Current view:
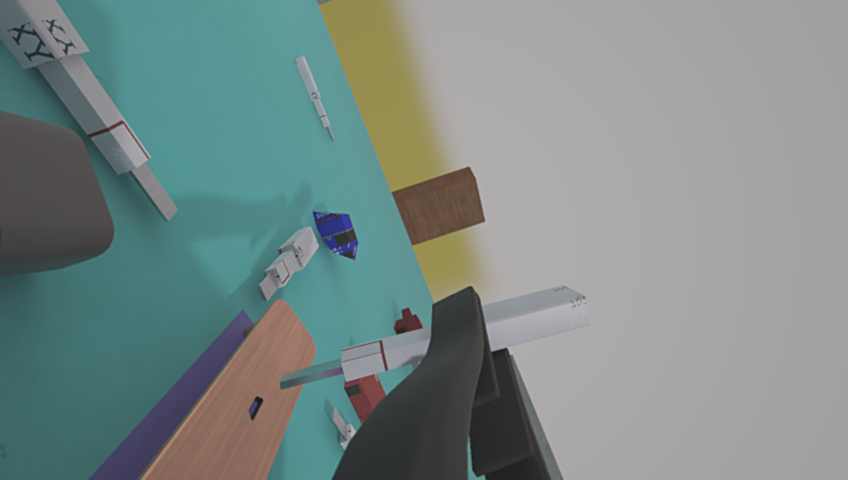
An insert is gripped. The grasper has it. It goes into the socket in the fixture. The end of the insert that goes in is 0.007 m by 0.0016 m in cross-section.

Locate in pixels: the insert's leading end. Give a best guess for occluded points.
[282, 380]

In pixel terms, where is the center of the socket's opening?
[255, 406]

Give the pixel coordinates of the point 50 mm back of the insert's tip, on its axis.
[479, 329]

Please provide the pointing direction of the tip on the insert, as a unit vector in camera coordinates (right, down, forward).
[-0.97, 0.22, -0.13]

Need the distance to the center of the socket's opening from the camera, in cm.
11.2 cm

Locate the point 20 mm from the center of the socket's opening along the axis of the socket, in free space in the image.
[328, 367]

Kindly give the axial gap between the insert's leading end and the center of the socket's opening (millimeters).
6.9 mm

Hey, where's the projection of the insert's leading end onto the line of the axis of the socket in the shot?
[280, 393]

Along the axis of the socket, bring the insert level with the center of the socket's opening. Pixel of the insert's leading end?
[258, 393]

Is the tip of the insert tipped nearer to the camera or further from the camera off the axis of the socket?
Nearer

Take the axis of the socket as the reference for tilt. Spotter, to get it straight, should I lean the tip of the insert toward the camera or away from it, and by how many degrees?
Away from the camera, 14°

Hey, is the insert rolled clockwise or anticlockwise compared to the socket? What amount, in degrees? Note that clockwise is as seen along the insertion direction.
Clockwise, 4°

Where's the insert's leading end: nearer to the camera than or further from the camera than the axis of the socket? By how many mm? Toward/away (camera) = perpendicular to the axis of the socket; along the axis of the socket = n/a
Further, 3.1 mm

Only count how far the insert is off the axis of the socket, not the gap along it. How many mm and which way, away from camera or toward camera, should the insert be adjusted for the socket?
3.1 mm toward the camera.

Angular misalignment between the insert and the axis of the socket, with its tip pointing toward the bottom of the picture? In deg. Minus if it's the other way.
-14
